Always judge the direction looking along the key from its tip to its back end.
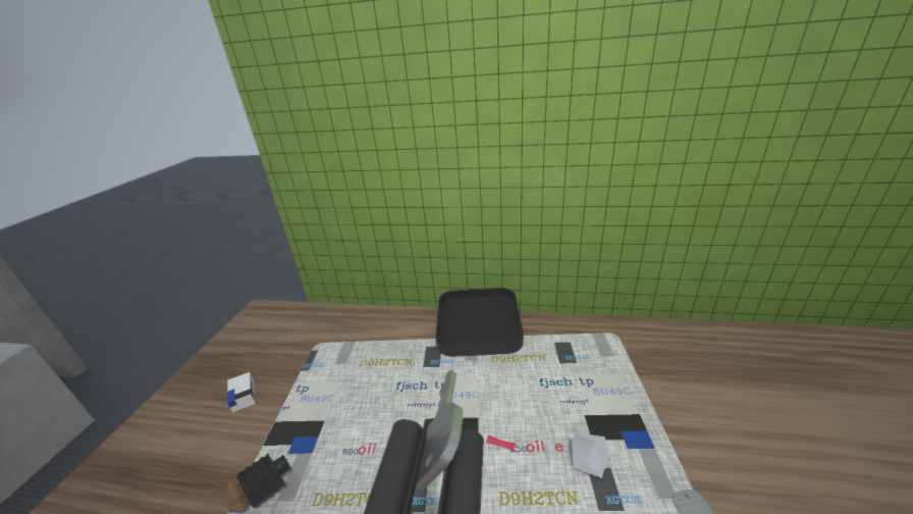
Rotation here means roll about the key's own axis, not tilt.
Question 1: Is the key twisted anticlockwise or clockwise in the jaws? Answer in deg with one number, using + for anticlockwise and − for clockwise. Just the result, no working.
28.6
